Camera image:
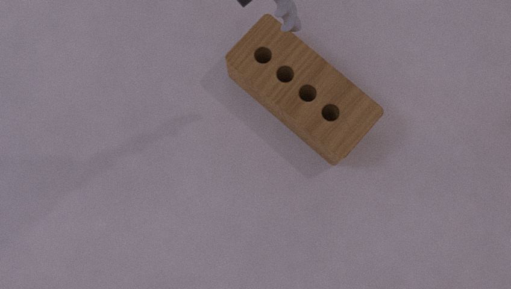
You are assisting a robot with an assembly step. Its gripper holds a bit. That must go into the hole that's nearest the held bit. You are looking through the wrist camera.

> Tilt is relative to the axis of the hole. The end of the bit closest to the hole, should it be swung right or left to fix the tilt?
It should be swung left.

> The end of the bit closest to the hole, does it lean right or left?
It leans right.

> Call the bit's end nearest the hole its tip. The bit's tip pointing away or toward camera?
away

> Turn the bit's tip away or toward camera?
toward

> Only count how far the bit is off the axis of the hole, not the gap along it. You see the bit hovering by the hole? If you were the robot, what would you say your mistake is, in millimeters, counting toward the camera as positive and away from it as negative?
-1.6 mm

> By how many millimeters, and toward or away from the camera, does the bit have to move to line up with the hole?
1.6 mm toward the camera.

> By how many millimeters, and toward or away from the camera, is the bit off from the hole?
1.6 mm away from the camera.

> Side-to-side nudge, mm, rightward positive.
1.1 mm
